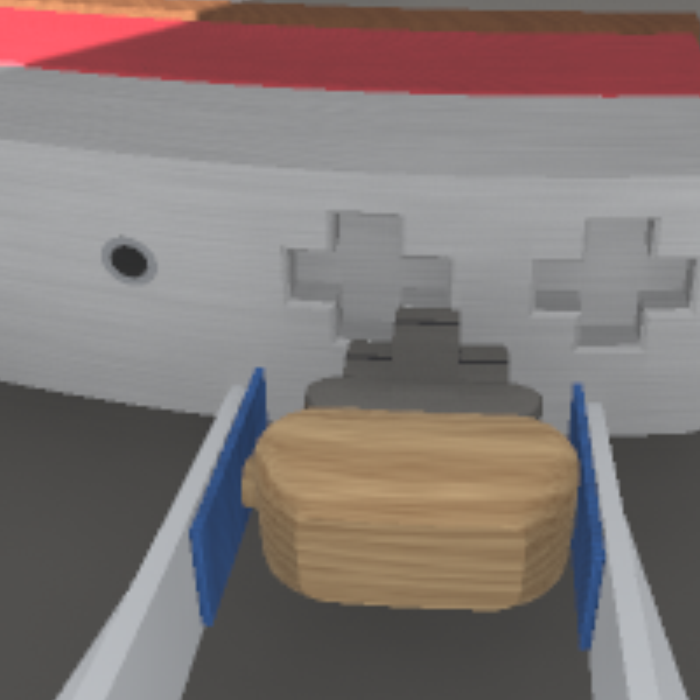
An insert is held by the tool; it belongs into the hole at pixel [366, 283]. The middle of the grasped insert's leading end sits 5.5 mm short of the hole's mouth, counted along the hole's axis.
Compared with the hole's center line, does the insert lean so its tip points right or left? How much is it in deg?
0°
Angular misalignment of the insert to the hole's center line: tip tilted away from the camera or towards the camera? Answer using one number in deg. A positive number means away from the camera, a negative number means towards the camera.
0
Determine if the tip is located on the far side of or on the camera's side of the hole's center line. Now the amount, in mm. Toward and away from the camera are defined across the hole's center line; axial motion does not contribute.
11.9 mm to the far side
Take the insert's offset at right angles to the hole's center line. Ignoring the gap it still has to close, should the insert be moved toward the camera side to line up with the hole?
Yes
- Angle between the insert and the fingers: 7°
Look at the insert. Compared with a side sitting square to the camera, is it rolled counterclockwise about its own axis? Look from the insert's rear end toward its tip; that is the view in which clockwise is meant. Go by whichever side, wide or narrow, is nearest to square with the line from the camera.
Yes
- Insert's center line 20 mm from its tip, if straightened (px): (420, 443)
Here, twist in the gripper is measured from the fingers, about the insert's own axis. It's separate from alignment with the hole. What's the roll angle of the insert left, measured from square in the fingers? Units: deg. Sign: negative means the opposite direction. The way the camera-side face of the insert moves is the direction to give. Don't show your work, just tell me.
0
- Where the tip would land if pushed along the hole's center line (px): (430, 345)
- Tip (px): (428, 365)
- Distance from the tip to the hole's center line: 17.1 mm
